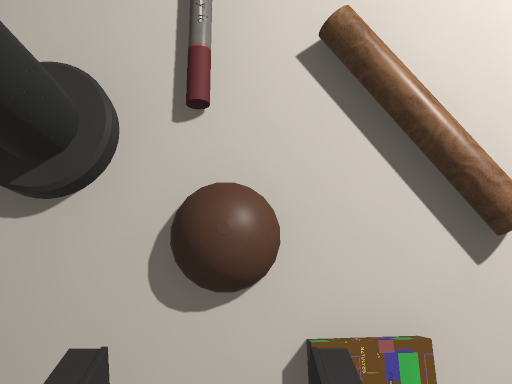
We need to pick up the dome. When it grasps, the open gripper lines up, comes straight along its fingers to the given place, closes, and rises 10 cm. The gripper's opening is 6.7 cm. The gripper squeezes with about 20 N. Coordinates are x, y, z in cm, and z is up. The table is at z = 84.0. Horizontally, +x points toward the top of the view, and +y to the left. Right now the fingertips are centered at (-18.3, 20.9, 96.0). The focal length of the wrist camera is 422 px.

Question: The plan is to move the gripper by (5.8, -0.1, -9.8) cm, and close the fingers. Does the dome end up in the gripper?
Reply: No.
